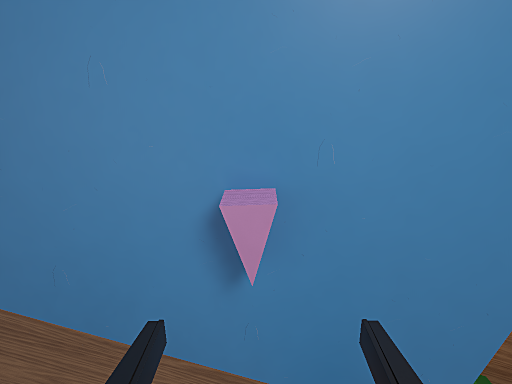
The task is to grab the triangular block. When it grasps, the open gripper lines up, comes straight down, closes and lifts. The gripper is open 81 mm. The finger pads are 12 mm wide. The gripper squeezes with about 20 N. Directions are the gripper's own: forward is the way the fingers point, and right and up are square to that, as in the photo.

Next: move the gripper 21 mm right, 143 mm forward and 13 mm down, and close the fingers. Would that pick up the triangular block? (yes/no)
no
